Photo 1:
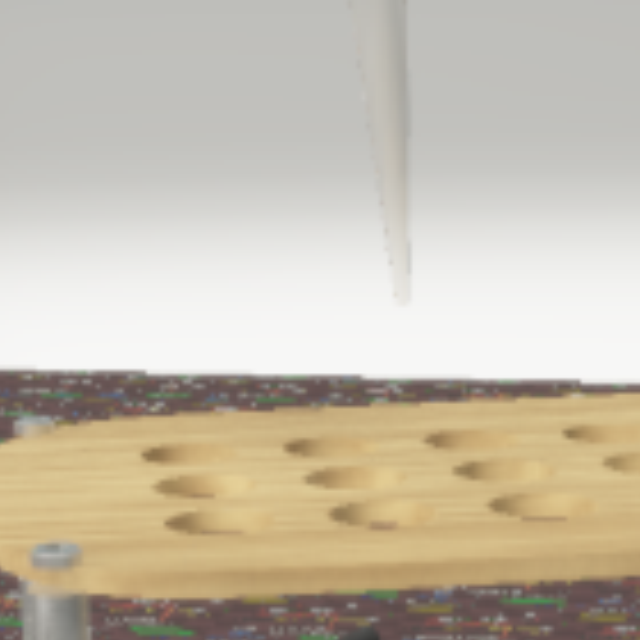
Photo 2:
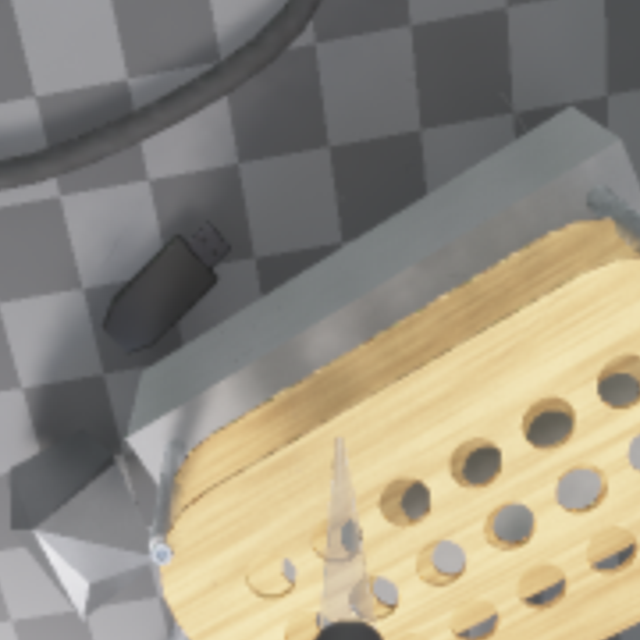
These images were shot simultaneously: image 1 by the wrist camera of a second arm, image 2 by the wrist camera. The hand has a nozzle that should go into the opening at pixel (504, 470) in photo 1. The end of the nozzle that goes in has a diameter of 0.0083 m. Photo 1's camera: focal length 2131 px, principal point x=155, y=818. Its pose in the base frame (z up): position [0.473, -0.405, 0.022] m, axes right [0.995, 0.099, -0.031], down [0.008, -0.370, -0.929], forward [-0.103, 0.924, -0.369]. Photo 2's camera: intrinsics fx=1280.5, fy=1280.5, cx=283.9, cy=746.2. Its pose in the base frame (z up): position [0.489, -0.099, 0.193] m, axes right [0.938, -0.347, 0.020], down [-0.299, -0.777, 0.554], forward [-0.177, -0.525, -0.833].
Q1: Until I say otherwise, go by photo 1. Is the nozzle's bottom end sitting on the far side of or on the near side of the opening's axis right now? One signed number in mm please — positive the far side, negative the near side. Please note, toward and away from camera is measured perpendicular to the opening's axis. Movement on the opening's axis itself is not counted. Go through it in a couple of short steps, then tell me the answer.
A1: Photo 1: leading end at x=403, y=303, opening at x=504, y=470
Photo 2: leading end at x=339, y=441, opening at x=441, y=563
Let g be the gap along the axis, d the offset away from photo 1's camera, and s the offset to the right in photo 1
s ≈ -10.3 mm
In photo 1 it looks 17.4 mm out along the axis: 0.98 g + 0.22 d + 0.01 s = 17.4
In photo 2 it looks -24.1 mm out along the axis: 0.45 g - 0.89 d - 0.01 s = -24.1
Solving: g = 10.6 mm, d = 32.5 mm
=> 32.5

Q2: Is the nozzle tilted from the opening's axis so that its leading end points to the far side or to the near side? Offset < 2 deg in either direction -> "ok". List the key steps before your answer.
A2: If it were straight, the nozzle would be seen about 82° from end-on
It's seen about 72° from end-on
Its back end leans 82 - 72 = 10° to the near side, so its leading end points to the far side
=> Far side

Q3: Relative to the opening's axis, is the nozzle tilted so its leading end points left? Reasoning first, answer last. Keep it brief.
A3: Leading end at x=403, y=303
20 mm back along its center line: x=387, y=110
If it were straight, that would be at x=405, y=103
The difference has a component of 17.2 px left
At about 9.91 px/mm, that's 17.2 / 9.91 = 1.7 mm
Its back end leans asin(1.7 / 20) = 5° that way, so its leading end points right
=> No

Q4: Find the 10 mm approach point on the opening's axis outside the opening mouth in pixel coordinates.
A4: x=508, y=362

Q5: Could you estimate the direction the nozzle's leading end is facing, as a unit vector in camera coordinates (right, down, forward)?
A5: [0.14, 0.85, 0.51]

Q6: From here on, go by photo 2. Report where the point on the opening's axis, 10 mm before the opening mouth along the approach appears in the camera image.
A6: x=447, y=588

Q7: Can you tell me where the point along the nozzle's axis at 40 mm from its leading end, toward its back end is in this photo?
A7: x=346, y=590

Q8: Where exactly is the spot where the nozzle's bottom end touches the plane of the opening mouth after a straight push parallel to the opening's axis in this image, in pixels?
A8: x=336, y=419

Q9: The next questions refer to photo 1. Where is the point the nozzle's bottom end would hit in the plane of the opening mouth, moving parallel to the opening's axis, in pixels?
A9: x=402, y=404
